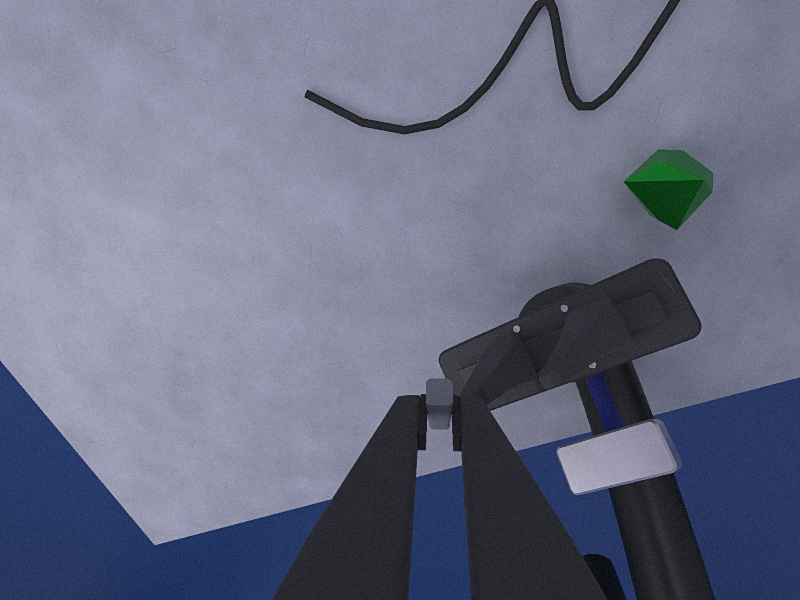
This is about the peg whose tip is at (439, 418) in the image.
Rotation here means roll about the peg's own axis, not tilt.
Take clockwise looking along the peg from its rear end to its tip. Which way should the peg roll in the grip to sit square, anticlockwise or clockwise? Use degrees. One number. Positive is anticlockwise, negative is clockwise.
0
